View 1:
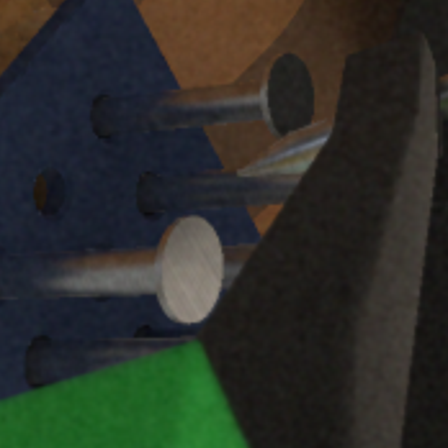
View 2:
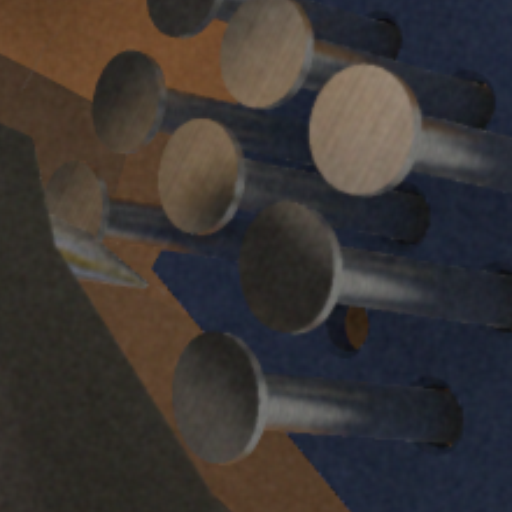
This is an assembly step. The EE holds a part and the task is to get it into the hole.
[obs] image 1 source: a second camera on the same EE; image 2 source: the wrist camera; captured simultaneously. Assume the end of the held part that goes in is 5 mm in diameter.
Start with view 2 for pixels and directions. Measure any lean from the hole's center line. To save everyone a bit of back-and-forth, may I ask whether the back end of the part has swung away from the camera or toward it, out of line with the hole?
Away
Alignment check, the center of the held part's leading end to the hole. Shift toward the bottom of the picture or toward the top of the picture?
down
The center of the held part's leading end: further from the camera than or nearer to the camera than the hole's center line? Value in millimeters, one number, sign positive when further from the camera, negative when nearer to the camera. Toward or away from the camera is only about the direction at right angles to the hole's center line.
1
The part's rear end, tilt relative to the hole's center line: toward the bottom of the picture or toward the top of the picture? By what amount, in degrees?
16 deg up
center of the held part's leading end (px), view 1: (238, 174)
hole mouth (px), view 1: (54, 191)
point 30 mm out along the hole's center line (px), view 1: (245, 176)
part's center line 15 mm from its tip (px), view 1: (354, 131)
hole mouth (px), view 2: (342, 322)
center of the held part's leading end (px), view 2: (146, 285)
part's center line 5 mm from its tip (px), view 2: (102, 265)
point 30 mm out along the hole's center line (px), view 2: (135, 294)
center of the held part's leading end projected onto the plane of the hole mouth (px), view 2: (337, 312)
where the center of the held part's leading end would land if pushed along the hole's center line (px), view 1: (60, 187)
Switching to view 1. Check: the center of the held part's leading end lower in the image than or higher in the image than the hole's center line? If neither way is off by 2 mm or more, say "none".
none
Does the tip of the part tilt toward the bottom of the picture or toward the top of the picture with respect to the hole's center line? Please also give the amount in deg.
15 deg down
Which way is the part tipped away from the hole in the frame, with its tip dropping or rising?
dropping
